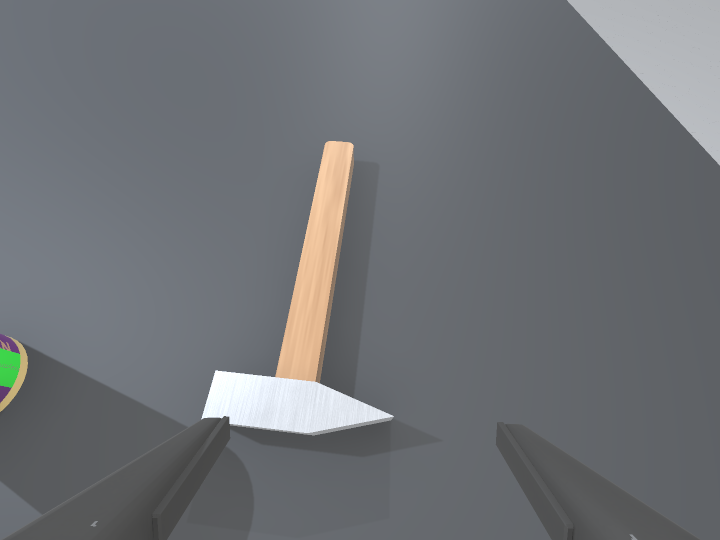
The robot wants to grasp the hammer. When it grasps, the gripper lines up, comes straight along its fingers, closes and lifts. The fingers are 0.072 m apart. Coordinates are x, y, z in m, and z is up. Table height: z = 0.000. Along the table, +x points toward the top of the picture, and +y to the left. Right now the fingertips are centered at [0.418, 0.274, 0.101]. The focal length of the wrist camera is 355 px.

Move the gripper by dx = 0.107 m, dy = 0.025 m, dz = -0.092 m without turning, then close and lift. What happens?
It swings in the fingers, since they grip too far from its center of mass.

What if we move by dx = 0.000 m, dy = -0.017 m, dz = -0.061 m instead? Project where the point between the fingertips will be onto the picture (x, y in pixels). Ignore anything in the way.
[402, 438]

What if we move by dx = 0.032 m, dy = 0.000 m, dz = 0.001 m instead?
[362, 317]

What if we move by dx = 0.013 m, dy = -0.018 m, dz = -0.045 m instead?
[407, 399]

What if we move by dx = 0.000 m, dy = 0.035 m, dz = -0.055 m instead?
[277, 437]
